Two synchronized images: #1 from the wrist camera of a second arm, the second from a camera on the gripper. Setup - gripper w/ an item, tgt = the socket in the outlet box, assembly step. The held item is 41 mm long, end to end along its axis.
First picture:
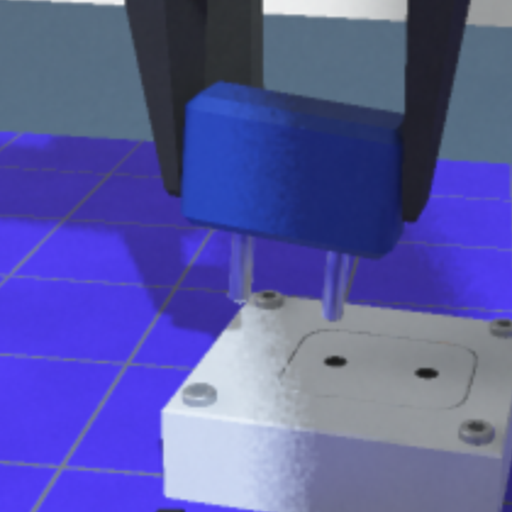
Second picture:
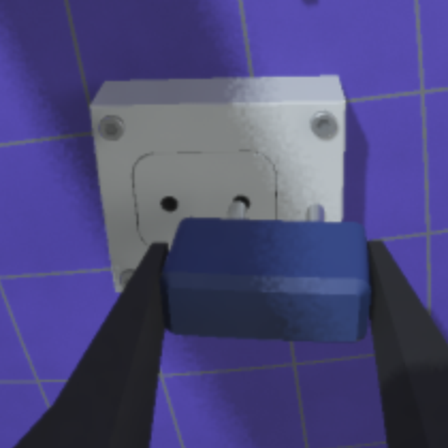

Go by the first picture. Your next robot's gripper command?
Swing the item's back end 5° left, pivoting on its tip. Move the item 1.9 cm right and 0.1 cm farther from the camera. Then guide it straight in.
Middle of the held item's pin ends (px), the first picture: (285, 308)
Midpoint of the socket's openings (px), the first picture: (380, 367)
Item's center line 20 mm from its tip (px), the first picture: (294, 213)
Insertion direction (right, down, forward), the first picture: [-0.04, 0.91, 0.41]
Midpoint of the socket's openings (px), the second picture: (205, 203)
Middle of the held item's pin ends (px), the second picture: (276, 209)
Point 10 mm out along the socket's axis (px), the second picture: (202, 223)
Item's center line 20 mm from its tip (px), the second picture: (270, 255)
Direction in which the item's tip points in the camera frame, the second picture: [0.09, -0.41, 0.91]
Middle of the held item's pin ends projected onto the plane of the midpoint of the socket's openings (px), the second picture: (275, 184)
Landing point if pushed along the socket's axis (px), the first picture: (284, 367)
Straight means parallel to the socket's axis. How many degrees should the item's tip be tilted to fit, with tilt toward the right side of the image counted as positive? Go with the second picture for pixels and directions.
-4°
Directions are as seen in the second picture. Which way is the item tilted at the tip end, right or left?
Right
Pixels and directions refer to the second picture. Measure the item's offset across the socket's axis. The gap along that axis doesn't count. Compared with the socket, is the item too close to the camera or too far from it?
Too close
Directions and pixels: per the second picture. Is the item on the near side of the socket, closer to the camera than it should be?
Yes
